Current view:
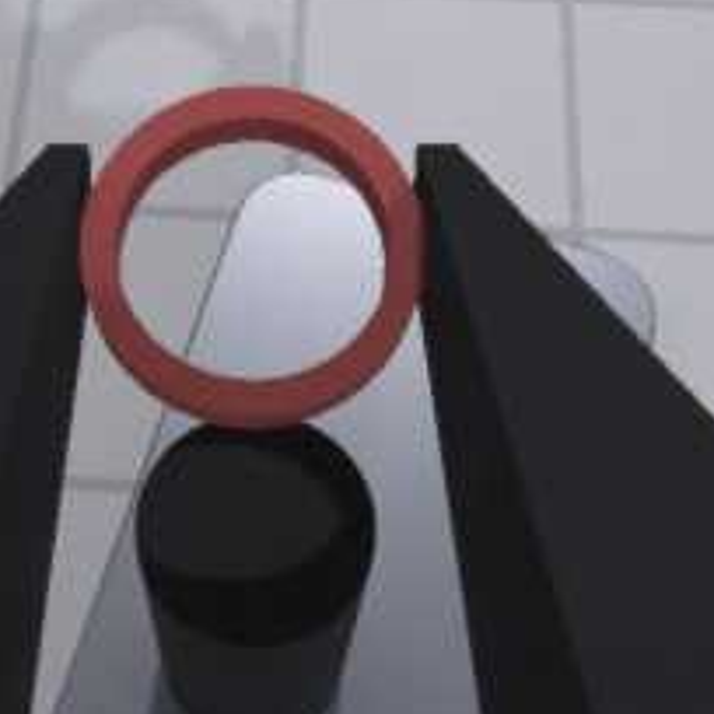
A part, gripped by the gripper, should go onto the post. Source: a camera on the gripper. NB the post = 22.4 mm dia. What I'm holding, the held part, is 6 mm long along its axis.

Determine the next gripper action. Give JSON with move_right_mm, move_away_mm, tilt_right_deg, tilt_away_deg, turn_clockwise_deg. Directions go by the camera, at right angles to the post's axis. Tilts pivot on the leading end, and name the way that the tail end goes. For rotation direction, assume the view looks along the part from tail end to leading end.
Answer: {"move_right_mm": 0.6, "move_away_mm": -19.9, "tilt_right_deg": -1, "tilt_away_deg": 9, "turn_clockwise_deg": 0}

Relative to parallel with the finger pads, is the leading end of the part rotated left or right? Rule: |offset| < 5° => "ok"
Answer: ok

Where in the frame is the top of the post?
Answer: [255, 525]

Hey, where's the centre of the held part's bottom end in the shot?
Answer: [252, 264]

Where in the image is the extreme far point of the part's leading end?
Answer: [255, 111]

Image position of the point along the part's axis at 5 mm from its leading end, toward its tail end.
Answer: [253, 247]

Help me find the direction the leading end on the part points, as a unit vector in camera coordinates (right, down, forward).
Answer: [-0.01, 0.31, 0.95]

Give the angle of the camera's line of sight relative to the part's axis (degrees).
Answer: 17

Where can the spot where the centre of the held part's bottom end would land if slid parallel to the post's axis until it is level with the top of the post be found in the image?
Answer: [251, 328]

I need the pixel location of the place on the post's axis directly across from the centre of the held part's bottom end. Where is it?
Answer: [256, 476]

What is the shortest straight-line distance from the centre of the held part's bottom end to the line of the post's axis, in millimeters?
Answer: 19.9
